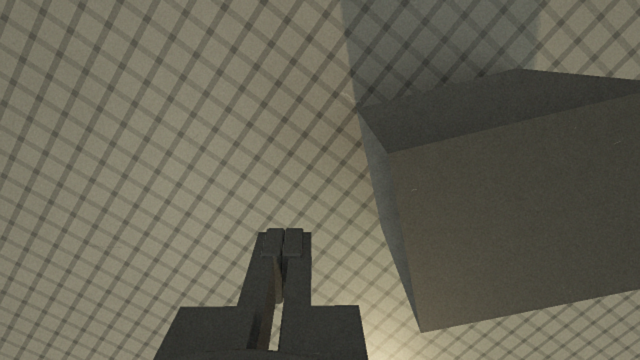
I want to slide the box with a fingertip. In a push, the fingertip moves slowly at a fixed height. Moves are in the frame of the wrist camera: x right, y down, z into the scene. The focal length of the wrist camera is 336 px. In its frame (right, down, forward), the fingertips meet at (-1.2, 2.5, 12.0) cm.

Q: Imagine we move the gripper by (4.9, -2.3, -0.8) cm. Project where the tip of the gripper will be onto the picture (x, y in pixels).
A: (430, 186)

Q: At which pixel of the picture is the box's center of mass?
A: (475, 181)

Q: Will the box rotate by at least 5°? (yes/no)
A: yes

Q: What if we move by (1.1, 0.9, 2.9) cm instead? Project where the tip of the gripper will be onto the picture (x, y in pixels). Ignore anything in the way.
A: (318, 256)

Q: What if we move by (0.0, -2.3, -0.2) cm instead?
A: (285, 185)

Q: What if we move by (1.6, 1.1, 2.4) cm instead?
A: (329, 265)

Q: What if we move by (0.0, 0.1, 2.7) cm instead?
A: (292, 240)

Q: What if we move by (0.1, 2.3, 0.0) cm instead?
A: (287, 316)

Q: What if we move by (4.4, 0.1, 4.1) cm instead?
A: (387, 234)

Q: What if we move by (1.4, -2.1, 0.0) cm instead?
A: (326, 192)
